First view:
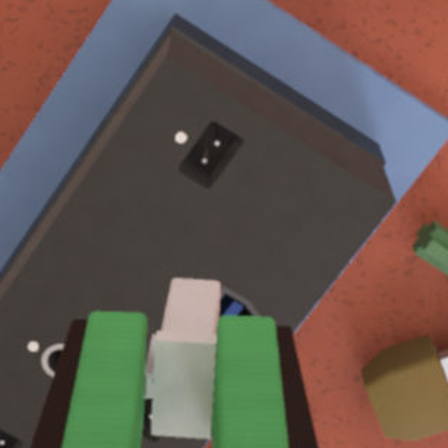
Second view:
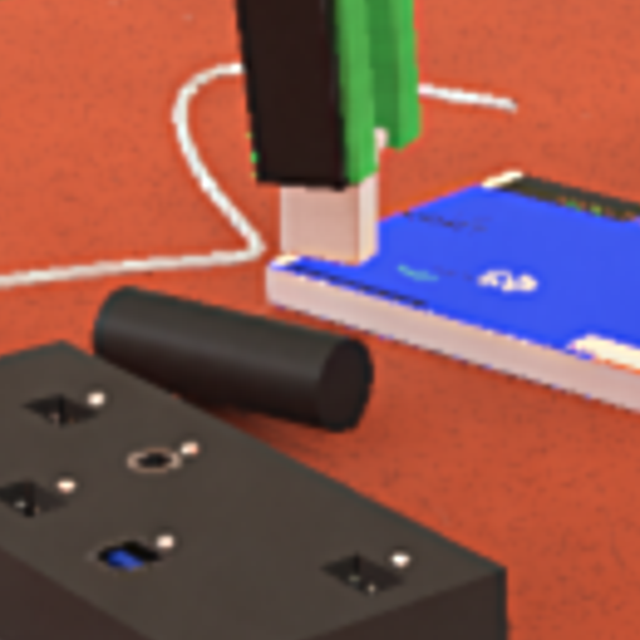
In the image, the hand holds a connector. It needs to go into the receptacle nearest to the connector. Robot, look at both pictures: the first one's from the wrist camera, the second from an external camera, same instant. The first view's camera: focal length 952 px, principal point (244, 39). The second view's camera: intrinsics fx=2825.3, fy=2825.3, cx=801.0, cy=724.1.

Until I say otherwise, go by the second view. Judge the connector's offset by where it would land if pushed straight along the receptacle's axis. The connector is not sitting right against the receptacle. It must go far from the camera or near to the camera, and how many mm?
Near to the camera, by 2 mm.
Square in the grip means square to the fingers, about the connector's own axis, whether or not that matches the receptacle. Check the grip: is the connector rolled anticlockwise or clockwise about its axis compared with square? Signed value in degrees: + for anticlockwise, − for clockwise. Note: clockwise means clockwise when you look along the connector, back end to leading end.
0
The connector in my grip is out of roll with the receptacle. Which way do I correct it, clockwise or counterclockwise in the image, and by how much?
Clockwise, by 31°.
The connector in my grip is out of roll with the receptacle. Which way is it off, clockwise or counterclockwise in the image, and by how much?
Counterclockwise, by 31°.
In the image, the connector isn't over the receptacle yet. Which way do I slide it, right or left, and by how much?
Right, 3 mm
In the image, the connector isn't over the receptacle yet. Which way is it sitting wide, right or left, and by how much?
Left, 3 mm
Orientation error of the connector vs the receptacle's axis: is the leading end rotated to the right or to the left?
Left
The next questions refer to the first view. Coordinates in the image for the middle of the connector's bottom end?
(194, 316)
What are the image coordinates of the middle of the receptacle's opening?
(210, 155)
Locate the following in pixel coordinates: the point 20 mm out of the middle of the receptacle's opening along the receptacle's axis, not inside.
(207, 204)
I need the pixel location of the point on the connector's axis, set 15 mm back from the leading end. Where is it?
(184, 380)
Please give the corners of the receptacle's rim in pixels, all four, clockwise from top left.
(212, 119), (245, 140), (209, 190), (176, 170)
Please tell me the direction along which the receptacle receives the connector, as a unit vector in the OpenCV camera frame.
[-0.01, -0.28, 0.96]
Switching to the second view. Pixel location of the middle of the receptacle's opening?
(363, 574)
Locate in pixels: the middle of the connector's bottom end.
(327, 253)
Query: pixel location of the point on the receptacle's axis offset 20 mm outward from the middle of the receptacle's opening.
(358, 443)
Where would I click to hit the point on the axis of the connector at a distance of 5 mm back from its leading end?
(328, 217)
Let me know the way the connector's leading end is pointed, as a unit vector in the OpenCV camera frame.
[-0.09, 0.89, 0.45]
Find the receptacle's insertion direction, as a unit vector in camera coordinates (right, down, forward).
[-0.04, 0.88, 0.48]
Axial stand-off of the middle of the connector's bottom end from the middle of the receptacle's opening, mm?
47 mm
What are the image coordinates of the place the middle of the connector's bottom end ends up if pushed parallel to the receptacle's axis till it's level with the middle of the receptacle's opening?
(341, 568)
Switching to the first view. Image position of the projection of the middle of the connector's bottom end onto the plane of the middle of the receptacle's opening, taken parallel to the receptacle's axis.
(205, 173)
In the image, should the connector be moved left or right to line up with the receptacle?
Right
